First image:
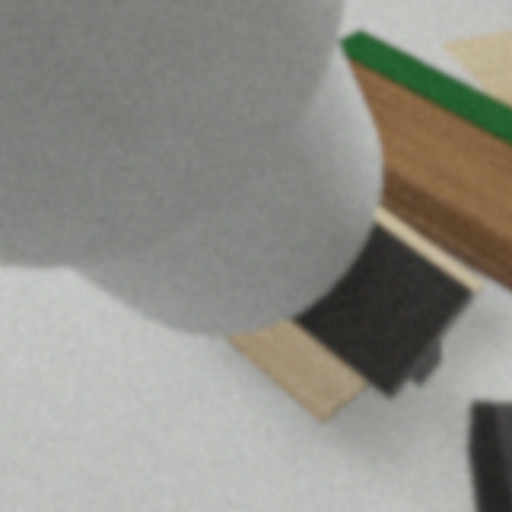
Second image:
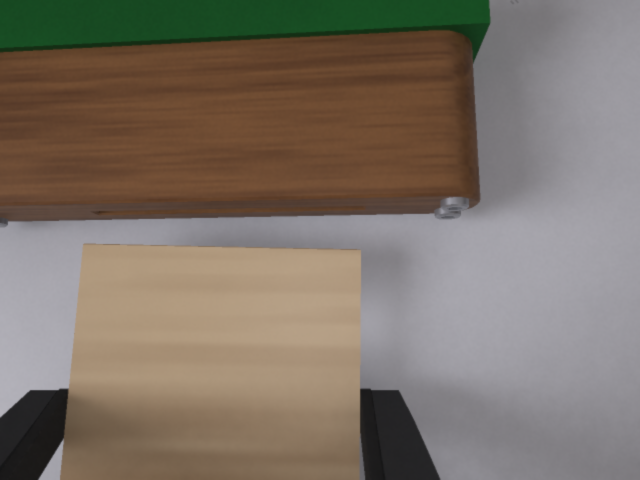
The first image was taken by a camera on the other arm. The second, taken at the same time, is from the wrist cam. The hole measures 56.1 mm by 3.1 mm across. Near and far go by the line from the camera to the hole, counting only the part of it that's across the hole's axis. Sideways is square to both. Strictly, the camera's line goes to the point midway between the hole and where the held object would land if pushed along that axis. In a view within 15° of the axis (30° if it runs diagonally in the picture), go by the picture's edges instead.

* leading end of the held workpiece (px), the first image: (399, 223)
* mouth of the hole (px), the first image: (417, 214)
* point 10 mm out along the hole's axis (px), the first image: (393, 232)
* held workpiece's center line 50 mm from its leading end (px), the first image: (257, 325)
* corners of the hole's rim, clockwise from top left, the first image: (336, 160), (506, 263), (504, 272), (335, 169)
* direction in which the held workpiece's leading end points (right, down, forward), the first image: [0.66, -0.39, 0.65]
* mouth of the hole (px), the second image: (226, 210)
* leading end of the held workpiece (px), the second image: (222, 247)
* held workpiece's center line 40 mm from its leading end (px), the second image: (211, 458)
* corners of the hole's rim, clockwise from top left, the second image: (92, 211), (363, 206), (363, 209), (99, 214)
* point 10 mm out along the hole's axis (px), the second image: (225, 259)
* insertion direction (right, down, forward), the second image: [0.00, -0.99, 0.17]
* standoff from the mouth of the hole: 7.8 mm
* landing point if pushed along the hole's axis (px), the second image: (224, 209)
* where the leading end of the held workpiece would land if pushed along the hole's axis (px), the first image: (417, 209)
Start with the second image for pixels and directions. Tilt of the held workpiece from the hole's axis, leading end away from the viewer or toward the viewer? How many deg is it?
0 degrees
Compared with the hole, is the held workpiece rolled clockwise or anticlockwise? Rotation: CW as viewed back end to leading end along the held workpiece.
clockwise
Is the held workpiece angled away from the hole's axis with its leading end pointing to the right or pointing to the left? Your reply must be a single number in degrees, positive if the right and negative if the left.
1
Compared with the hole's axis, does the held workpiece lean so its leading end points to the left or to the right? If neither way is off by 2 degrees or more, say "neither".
neither
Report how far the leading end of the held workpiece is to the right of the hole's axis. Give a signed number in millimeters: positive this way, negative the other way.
-0.5
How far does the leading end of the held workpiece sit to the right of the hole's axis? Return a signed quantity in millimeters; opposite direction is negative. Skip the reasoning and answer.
-0.5
